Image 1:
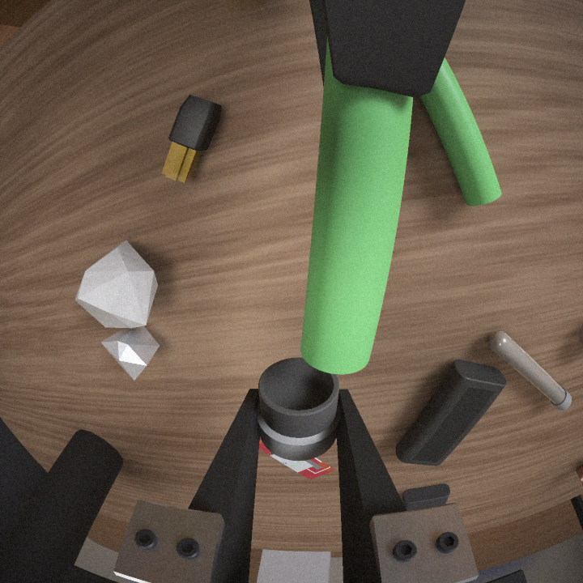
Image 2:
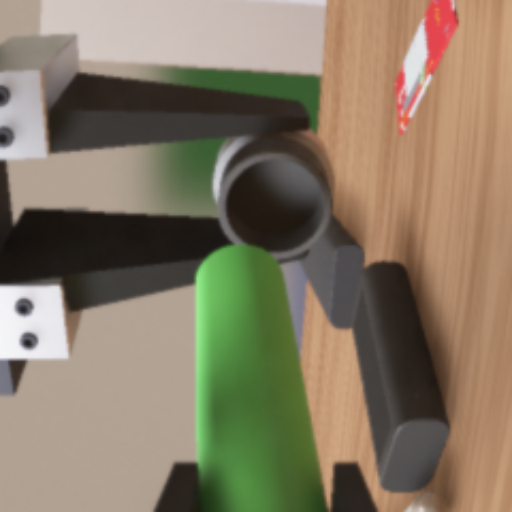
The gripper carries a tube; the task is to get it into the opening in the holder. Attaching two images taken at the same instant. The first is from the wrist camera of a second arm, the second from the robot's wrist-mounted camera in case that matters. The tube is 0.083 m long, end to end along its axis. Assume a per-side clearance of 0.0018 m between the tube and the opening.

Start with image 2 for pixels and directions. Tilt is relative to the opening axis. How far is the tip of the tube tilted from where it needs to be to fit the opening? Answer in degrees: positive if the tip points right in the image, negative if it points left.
-4°

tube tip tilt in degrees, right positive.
-4

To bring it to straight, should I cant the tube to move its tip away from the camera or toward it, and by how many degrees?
Tip away from the camera, 4°

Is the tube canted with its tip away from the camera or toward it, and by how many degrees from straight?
Tip toward the camera, 4°

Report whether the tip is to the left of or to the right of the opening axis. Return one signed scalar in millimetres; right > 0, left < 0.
-6.5

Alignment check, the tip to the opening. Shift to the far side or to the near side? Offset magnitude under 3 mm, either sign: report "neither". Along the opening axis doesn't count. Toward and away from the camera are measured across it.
Near side

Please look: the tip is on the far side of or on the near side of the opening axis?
Far side
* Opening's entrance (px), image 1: (298, 383)
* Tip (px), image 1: (335, 351)
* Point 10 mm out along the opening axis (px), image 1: (299, 357)
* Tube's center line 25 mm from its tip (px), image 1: (351, 249)
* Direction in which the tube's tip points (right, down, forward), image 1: [-0.07, 0.90, 0.43]
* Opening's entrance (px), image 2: (275, 207)
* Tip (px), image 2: (240, 283)
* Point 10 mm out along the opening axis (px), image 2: (275, 225)
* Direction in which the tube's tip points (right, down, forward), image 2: [-0.04, -0.40, 0.91]
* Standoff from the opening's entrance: 17.8 mm
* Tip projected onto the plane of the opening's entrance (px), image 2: (242, 246)
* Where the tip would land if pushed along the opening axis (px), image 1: (330, 400)

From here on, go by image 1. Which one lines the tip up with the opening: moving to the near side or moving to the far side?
Far side

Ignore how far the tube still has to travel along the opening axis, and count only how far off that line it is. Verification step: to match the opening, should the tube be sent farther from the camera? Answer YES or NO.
YES
